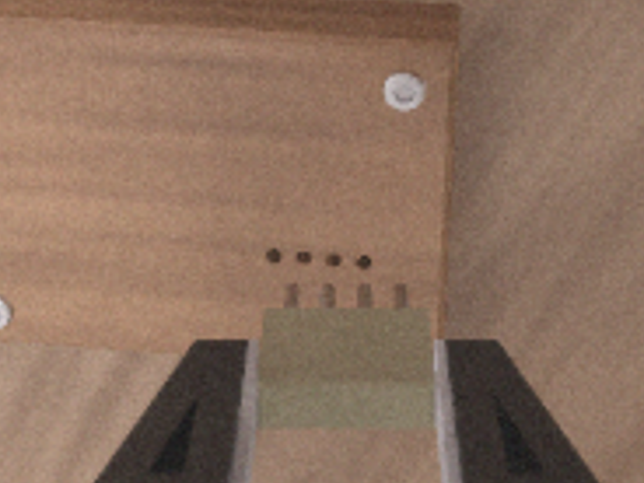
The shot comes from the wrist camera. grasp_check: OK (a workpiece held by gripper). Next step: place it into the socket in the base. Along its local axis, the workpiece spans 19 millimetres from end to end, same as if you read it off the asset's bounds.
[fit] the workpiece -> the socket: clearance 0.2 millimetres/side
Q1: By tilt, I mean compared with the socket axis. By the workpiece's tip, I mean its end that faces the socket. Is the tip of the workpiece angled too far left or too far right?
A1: Too far left

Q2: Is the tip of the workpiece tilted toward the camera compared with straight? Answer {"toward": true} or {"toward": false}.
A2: {"toward": false}

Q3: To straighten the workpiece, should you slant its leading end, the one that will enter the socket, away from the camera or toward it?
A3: toward

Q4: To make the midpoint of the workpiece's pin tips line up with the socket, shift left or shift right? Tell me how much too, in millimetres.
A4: 3.4 mm left

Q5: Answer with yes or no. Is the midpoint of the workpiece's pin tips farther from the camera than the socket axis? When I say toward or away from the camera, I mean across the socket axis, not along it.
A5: no

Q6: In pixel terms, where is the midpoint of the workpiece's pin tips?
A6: x=346, y=288

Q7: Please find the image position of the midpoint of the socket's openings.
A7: x=319, y=260

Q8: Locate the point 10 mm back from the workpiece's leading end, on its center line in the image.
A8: x=346, y=346

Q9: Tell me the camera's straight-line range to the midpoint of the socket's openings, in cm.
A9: 16.5 cm

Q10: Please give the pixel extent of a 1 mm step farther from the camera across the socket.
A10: 7.1

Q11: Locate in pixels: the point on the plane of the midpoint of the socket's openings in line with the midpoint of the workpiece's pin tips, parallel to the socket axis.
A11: x=369, y=163
